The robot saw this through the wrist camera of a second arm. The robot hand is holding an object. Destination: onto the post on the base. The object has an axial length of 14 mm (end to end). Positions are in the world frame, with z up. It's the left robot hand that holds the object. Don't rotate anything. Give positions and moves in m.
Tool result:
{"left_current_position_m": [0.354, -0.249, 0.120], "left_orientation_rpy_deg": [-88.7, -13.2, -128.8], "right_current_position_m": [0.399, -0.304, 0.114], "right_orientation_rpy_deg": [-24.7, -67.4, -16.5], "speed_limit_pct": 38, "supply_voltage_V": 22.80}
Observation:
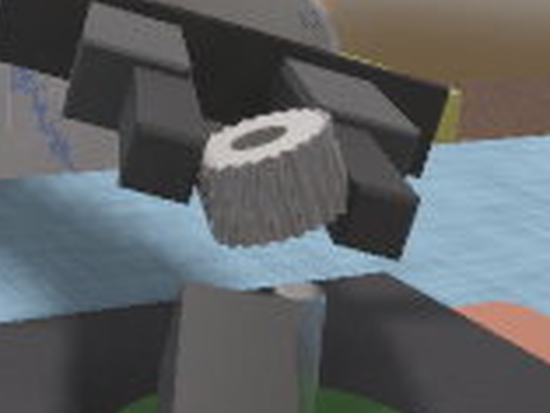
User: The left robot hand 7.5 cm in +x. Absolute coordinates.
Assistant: [0.429, -0.249, 0.120]
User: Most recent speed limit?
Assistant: 38%
